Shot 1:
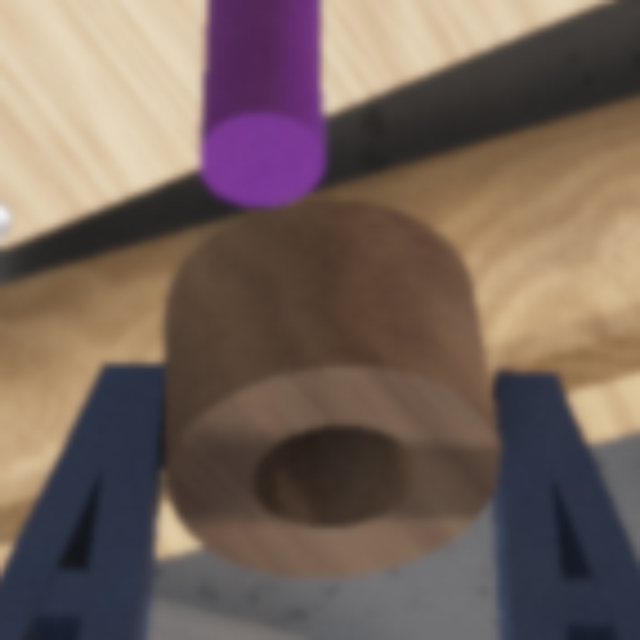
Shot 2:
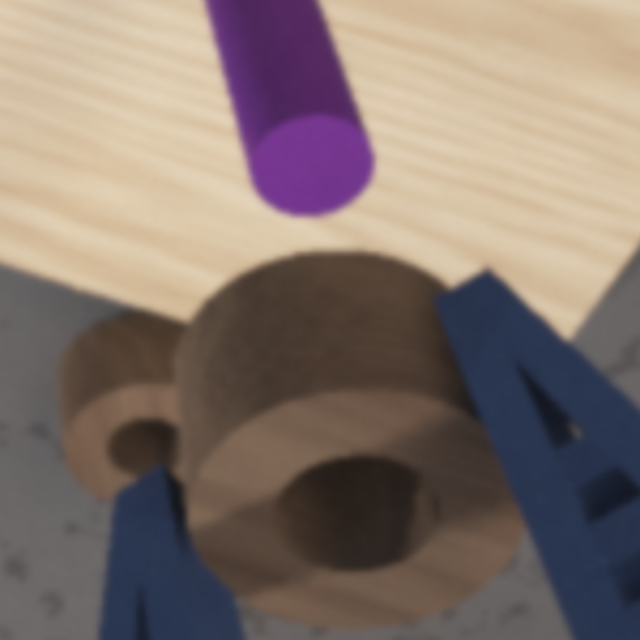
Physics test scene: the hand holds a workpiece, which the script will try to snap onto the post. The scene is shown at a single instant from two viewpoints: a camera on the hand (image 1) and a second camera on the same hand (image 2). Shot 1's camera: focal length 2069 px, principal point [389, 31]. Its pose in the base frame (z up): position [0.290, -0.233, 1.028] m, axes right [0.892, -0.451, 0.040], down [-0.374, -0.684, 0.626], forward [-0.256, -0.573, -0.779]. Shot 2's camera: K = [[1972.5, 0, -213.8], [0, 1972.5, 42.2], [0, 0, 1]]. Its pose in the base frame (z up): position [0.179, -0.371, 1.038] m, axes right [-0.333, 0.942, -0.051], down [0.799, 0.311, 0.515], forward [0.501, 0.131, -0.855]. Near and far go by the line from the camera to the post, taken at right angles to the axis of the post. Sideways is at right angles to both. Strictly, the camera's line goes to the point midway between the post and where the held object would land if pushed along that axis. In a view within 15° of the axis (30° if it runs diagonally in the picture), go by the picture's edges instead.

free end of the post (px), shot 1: [261, 160]
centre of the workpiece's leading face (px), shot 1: [320, 307]
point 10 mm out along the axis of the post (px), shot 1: [260, 264]
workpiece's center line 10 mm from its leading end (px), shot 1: [331, 435]
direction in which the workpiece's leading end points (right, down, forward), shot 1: [-0.09, -0.64, 0.76]
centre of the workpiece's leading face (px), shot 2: [327, 365]
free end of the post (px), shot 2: [312, 167]
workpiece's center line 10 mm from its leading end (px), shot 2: [349, 477]
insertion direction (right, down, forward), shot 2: [0.05, -0.52, 0.86]
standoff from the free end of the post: 0.016 m
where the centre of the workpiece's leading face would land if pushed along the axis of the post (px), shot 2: [286, 216]
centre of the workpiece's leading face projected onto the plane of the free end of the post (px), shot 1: [317, 134]
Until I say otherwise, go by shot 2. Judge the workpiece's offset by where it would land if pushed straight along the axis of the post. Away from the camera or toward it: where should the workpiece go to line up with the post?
Toward it
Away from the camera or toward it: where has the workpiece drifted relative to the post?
Away from it
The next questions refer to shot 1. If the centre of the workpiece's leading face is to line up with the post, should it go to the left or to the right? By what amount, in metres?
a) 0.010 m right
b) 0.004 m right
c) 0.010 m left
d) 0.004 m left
d
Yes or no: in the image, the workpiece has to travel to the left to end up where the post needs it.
Yes
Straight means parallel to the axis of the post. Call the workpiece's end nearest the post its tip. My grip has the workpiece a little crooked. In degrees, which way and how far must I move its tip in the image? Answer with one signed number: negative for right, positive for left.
-3°
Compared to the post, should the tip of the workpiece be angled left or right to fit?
Right.
